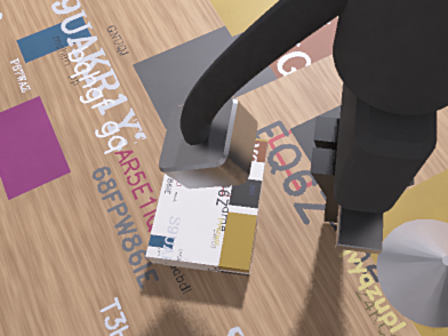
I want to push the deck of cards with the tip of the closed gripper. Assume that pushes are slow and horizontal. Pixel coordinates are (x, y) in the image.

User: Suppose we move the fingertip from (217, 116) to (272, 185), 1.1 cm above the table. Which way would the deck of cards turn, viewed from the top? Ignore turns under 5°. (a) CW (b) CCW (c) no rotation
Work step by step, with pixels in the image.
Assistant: In the image, it goes mostly down.
The center of mass is at (211, 200).
The push's line passes right of the center of mass.
Pushing down, right of the center of mass, turns it clockwise.
Answer: a
